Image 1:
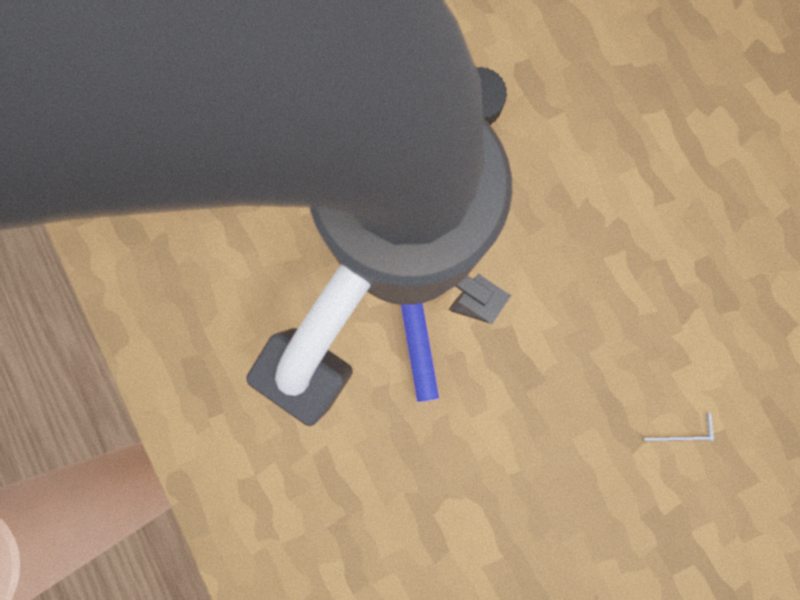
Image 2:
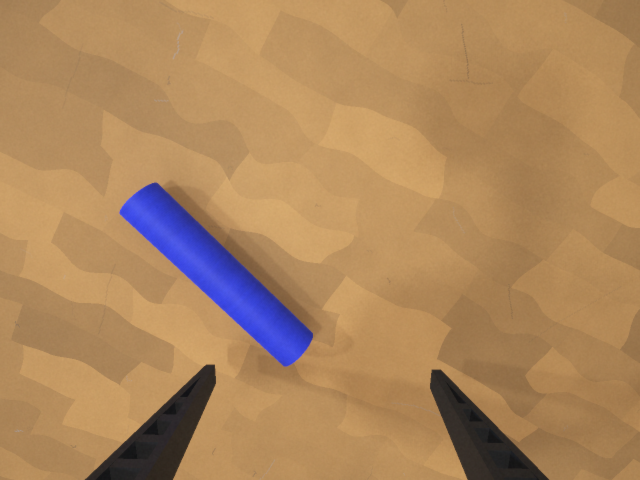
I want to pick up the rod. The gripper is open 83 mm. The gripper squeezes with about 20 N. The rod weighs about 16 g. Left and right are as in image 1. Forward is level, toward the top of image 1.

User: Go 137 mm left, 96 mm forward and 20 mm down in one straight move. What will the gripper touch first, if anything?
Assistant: The rod
